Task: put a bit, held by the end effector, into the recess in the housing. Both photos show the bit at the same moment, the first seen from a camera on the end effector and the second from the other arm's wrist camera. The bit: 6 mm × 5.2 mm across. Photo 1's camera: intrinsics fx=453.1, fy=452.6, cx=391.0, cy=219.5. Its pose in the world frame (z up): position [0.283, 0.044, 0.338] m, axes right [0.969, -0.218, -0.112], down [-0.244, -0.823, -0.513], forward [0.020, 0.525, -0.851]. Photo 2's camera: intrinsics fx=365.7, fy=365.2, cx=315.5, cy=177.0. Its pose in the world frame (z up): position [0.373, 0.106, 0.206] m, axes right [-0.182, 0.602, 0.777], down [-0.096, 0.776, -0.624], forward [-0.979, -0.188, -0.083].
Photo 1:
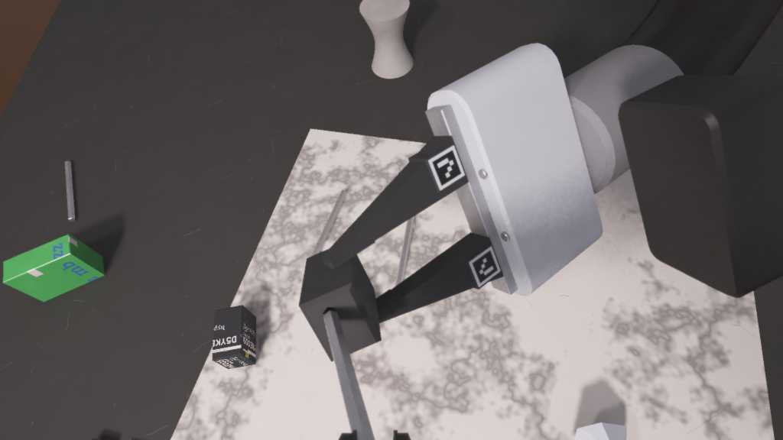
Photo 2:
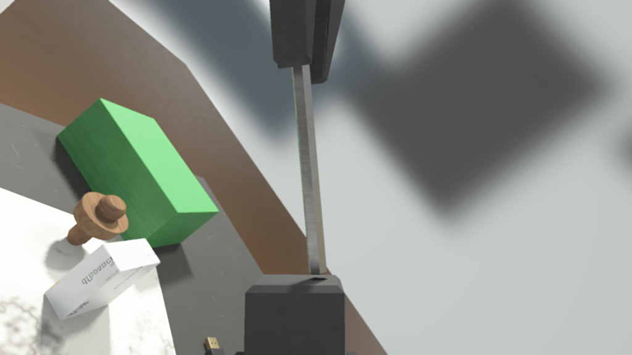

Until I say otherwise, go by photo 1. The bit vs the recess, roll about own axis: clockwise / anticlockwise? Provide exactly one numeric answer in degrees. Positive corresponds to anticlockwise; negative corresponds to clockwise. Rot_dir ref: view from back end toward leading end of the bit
-18
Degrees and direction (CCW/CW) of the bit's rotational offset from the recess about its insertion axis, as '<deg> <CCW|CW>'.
18 CW
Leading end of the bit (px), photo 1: [330, 316]
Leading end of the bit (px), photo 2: [318, 272]
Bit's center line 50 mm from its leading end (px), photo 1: [357, 414]
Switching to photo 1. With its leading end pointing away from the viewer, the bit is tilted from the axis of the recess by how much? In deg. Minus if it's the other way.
-1
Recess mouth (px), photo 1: [331, 313]
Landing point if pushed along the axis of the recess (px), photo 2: [318, 278]
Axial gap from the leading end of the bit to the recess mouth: 2 mm
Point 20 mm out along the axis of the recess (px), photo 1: [329, 345]
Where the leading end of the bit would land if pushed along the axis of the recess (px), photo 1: [330, 313]
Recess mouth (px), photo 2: [318, 278]
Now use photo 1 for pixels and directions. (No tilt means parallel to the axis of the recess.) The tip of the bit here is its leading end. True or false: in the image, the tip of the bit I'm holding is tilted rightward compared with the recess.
False
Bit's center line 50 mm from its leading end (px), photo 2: [304, 116]
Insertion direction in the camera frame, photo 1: [-0.10, -0.34, 0.94]
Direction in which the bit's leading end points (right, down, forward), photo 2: [0.09, 1.00, 0.04]
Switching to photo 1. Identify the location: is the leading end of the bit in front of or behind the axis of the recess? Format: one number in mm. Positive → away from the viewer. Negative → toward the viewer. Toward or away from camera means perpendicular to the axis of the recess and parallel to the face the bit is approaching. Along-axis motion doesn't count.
0
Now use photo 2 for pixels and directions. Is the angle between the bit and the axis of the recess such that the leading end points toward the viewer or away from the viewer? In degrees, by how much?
Away, 8°
